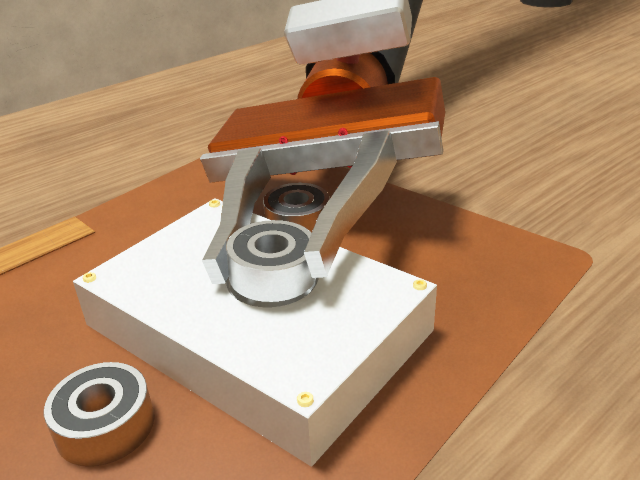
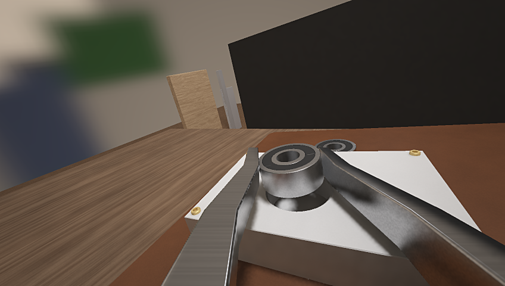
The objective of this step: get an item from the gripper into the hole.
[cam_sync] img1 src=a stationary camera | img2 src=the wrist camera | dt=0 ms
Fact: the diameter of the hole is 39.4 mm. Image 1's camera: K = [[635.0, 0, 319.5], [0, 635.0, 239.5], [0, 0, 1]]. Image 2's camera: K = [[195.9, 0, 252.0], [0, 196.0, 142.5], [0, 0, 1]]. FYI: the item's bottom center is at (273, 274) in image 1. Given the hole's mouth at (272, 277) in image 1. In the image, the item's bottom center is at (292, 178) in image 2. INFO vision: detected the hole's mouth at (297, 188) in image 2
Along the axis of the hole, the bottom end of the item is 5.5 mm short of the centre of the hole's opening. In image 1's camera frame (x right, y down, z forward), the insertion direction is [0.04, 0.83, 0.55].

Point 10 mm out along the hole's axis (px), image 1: (270, 259)
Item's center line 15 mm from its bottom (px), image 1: (271, 246)
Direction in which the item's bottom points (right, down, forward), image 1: [0.00, 0.83, 0.55]
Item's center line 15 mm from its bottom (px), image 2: (288, 158)
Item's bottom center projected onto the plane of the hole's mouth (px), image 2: (293, 185)
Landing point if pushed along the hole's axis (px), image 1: (274, 283)

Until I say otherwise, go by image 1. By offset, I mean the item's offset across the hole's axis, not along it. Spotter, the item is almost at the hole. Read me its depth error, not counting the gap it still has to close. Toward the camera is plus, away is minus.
+4.6 mm

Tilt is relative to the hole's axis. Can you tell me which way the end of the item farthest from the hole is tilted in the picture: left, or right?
Right

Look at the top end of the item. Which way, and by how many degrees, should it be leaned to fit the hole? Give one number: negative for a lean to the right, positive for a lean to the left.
+2°
